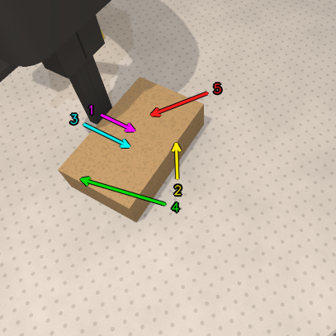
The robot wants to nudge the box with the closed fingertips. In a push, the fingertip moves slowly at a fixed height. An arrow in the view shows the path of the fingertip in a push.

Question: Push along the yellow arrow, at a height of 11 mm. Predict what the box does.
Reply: It slides, and turns counterclockwise by about 10° (seen from above).
